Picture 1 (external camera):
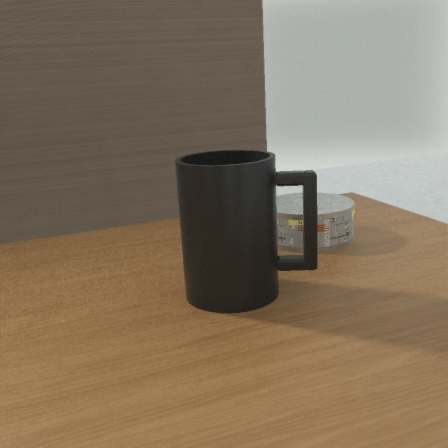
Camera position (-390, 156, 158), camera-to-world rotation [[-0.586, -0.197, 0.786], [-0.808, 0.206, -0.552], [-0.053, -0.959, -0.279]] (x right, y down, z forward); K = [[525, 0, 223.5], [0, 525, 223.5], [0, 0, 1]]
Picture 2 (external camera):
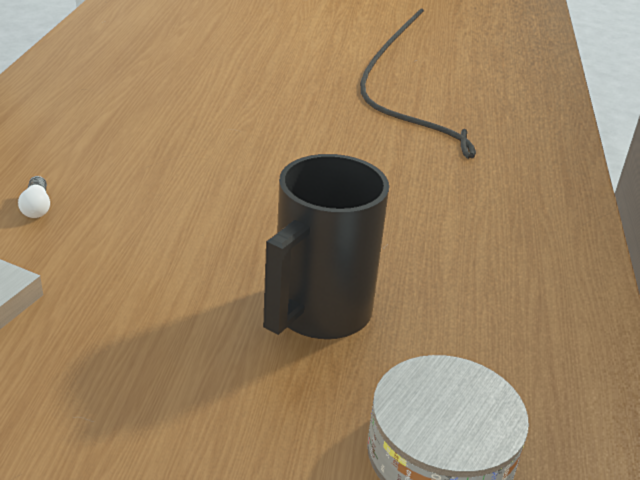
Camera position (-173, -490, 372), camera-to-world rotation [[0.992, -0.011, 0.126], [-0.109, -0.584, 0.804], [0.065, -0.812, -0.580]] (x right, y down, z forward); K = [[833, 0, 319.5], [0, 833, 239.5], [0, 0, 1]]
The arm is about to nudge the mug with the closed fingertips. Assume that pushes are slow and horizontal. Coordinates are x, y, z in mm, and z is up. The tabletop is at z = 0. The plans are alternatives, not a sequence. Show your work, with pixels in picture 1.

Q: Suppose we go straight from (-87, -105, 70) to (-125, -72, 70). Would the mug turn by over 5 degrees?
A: Center of mass: (238, 234)
Path: (272, 186) to (274, 202)
Looking along the push, its line passes 26 mm left of the center of mass.
Pushing on the left turns it clockwise.
Answer: Yes

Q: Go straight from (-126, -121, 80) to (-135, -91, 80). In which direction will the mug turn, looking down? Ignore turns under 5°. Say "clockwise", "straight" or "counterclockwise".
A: Center of mass: (238, 234)
Path: (324, 177) to (303, 186)
Looking along the push, its line passes 41 mm left of the center of mass.
Pushing on the left turns it clockwise.
Answer: clockwise
